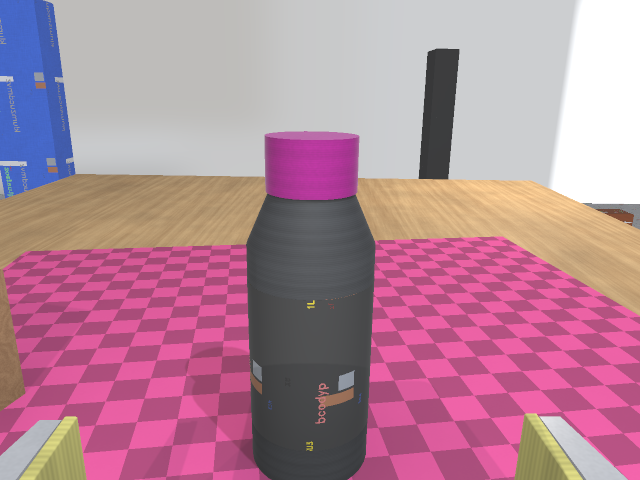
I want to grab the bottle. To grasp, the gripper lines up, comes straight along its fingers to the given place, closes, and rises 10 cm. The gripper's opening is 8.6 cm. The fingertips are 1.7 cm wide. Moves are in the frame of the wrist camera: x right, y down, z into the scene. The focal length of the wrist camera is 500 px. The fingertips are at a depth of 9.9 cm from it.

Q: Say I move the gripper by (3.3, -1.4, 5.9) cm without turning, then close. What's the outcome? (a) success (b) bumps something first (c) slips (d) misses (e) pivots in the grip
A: b

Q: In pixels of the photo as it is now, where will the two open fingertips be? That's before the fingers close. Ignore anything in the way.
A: (278, 325) and (549, 325)

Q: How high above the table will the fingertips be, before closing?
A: 5.2 cm

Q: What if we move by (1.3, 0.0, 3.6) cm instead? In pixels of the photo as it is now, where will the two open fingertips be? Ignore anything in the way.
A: (194, 393) and (511, 392)

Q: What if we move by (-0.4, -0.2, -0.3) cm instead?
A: (58, 447) and (504, 443)
